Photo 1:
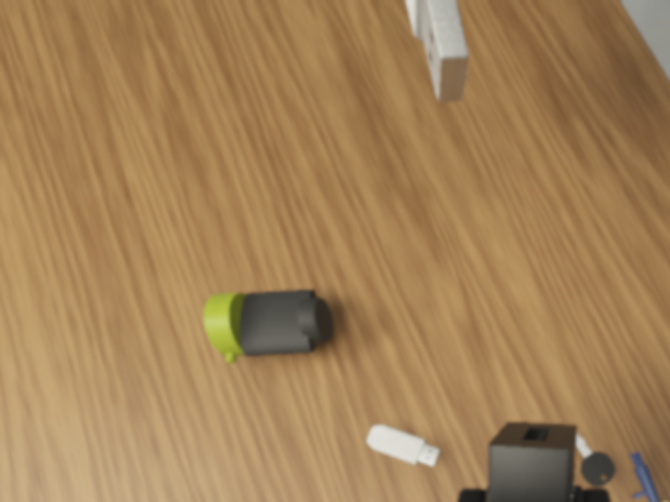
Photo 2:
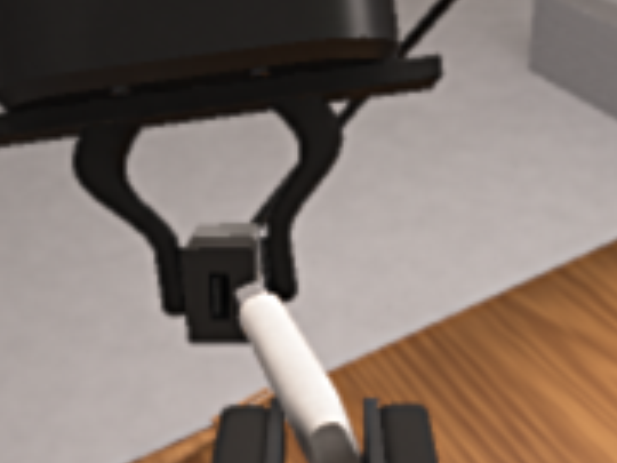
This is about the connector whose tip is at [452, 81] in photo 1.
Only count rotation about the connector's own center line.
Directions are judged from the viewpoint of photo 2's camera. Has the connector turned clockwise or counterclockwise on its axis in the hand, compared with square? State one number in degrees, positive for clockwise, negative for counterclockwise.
-20

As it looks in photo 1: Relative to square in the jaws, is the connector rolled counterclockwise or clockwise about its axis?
Clockwise

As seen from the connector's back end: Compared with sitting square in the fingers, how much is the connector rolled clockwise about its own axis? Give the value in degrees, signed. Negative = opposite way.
-20

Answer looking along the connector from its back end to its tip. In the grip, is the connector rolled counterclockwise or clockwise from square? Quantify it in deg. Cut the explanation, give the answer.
Counterclockwise, 20°

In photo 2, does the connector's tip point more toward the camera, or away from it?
Away
